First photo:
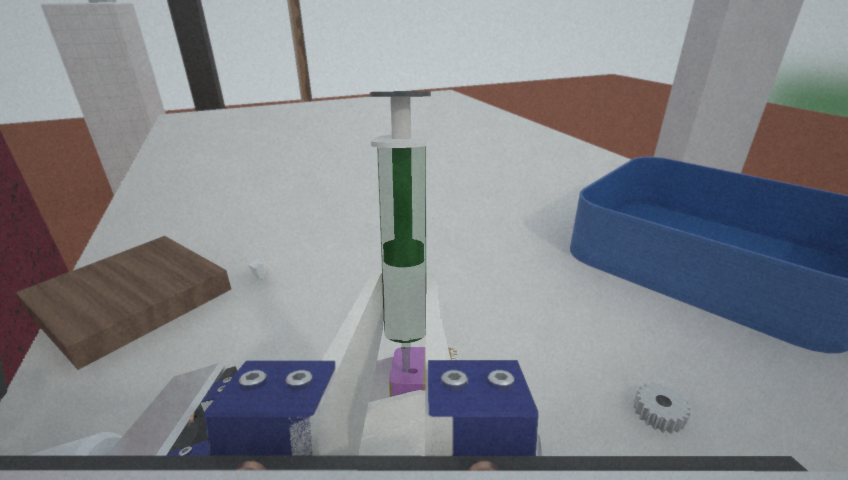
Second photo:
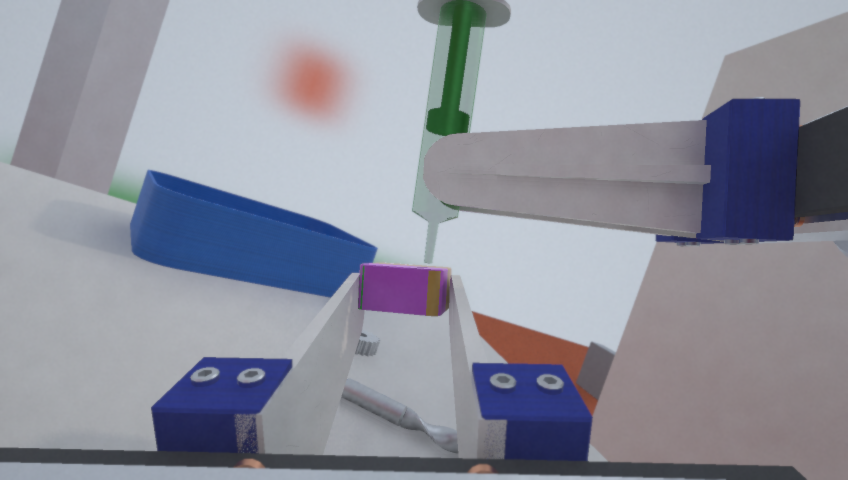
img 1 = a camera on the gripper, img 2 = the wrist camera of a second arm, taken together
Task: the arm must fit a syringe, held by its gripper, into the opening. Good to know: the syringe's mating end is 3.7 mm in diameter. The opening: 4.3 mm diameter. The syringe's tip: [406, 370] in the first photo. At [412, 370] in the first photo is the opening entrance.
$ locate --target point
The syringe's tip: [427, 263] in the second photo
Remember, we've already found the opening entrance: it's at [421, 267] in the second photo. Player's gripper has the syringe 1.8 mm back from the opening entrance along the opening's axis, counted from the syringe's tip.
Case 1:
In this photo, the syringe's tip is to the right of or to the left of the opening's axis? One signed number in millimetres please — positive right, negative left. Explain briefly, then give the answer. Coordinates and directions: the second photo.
Tip at [427, 263], opening at [421, 267]
Gap along the axis ≈ 1.8 mm
Pushed straight in, it lands at [427, 268]
Its miss has a component of 6.1 px right
Scale that way ≈ 2.76 px/mm
Offset = 6.1 / 2.76 = 2.2 mm
Answer: 2.2
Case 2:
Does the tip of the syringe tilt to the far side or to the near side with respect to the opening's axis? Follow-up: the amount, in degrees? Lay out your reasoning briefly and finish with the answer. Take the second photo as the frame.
If it were straight, the syringe would be seen about 88° from end-on
It's seen about 87° from end-on
Its back end leans 88 - 87 = 1° to the near side, so its tip points to the far side
Answer: 1° to the far side
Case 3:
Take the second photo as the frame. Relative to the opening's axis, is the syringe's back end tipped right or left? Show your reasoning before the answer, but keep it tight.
Tip at [427, 263]
50 mm back along its center line: [447, 125]
If it were straight, that would be at [436, 124]
The difference has a component of 10.7 px right
At about 2.78 px/mm, that's 10.7 / 2.78 = 3.8 mm
Its back end leans asin(3.8 / 50) = 4° that way, so its tip points left
Answer: right
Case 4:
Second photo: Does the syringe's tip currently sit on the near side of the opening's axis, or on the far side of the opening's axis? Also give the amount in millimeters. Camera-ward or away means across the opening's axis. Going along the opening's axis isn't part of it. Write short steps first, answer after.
The second photo: tip at [427, 263], opening at [421, 267]
The first photo: tip at [406, 370], opening at [412, 370]
Let g be the gap along the axis, d the offset away from the second photo's camera, and s the offset to the right in the second photo
s ≈ 2.2 mm
In the second photo it looks 1.7 mm out along the axis: 1.0 g + 0.05 d = 1.7
In the first photo it looks -2.7 mm across the axis (right is positive): 0.99 d + 0.13 s = -2.7
Solving: g = 1.9 mm, d = -3.0 mm
Answer: 3.0 mm to the near side
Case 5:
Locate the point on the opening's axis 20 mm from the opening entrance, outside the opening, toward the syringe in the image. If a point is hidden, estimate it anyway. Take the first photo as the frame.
[412, 326]
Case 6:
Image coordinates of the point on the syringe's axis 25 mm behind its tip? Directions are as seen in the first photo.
[405, 315]
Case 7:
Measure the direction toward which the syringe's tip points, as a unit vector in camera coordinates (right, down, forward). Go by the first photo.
[0.01, 0.95, 0.31]
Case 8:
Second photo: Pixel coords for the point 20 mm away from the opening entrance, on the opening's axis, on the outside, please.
[425, 212]
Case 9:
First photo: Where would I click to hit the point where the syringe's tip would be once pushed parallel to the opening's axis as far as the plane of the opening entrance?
[406, 374]
